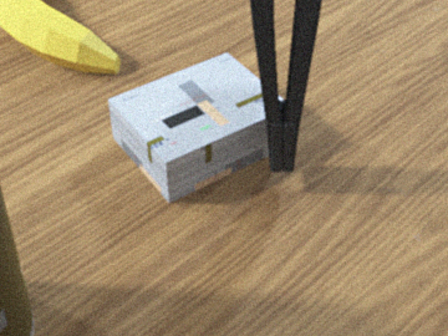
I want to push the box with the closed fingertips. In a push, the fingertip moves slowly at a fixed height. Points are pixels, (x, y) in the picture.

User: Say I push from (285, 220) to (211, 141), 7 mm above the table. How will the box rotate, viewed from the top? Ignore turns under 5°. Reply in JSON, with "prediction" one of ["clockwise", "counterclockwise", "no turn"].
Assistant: {"prediction": "no turn"}
